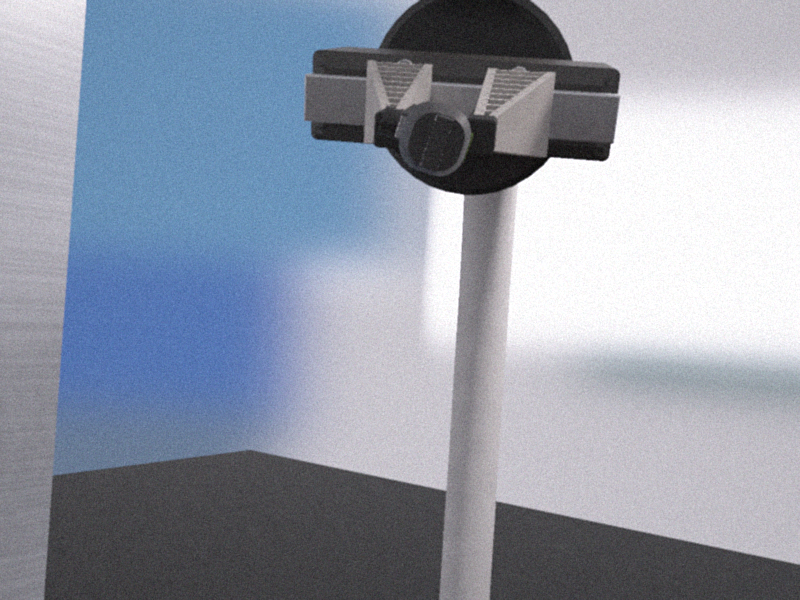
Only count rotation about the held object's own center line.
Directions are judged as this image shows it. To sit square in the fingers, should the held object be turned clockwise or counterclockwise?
Counterclockwise

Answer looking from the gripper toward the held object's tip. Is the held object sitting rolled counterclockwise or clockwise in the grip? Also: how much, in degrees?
14° counterclockwise

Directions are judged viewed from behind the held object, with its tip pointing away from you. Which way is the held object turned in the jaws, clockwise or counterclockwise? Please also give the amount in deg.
14° counterclockwise

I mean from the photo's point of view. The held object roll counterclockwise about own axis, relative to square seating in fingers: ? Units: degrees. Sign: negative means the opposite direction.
-14
